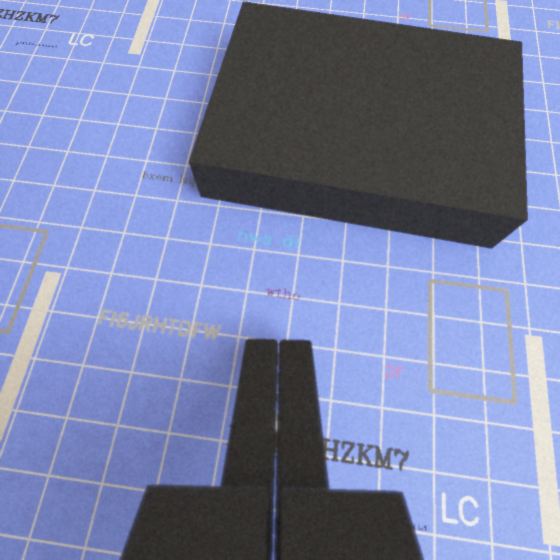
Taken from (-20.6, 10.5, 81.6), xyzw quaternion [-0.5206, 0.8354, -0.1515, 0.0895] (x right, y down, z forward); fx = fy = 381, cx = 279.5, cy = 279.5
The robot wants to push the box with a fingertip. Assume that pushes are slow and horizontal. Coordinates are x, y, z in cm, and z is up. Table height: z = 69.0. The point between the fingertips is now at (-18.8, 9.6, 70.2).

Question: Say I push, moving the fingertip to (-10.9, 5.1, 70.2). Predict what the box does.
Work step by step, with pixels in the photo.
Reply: The push goes from (278, 350) to (294, 112).
In the photo, it goes mostly up.
The center of mass is at (361, 119).
The push's line passes left of the center of mass.
Pushing up, left of the center of mass, turns it clockwise.
Answer: It slides, and turns clockwise by about 25° (seen from above).
